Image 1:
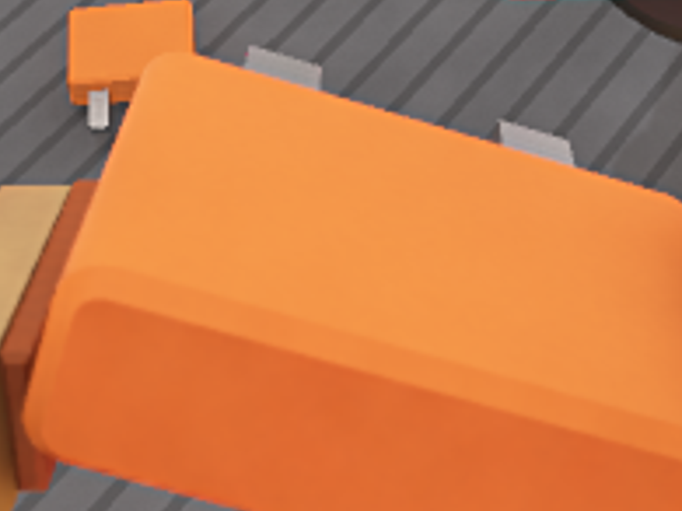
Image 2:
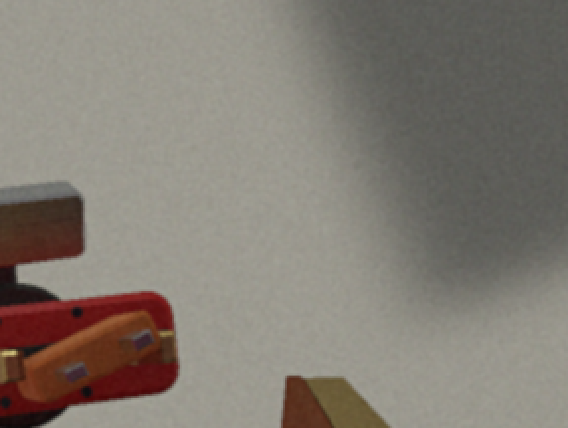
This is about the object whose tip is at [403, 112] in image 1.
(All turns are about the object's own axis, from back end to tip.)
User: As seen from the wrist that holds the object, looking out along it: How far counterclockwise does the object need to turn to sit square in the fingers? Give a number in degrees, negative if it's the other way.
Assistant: 19
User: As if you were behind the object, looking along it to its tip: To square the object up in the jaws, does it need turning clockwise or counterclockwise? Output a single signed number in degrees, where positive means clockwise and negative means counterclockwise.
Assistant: -19
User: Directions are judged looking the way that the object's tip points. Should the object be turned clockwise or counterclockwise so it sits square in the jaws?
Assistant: Counterclockwise
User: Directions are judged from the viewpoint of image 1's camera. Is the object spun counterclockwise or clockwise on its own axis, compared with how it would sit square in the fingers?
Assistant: Clockwise
